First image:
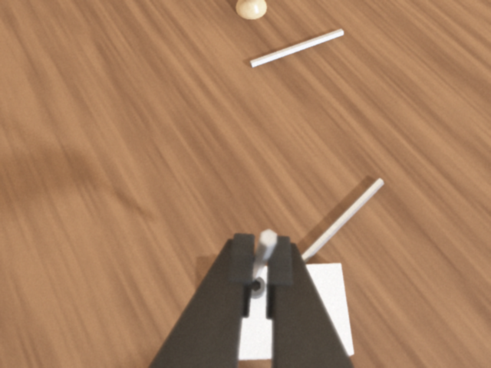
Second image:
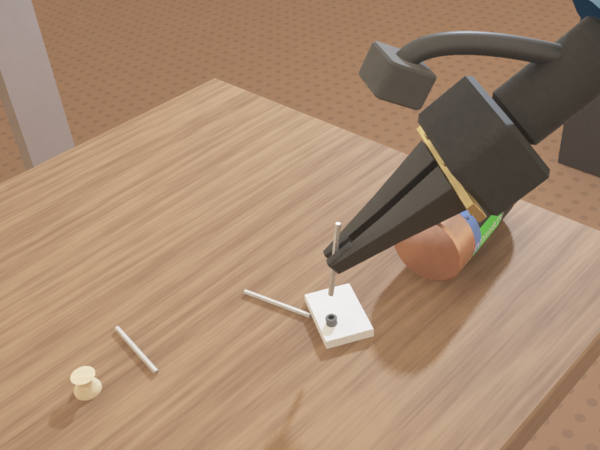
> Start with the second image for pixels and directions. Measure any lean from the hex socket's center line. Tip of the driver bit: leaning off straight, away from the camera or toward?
Toward

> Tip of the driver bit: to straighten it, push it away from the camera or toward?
Away

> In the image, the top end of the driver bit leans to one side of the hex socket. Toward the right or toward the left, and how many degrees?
Toward the right, 8°

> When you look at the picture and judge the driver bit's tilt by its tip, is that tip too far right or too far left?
The tip is too far left.

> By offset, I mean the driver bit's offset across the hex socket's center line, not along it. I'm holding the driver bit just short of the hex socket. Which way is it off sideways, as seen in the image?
Right.
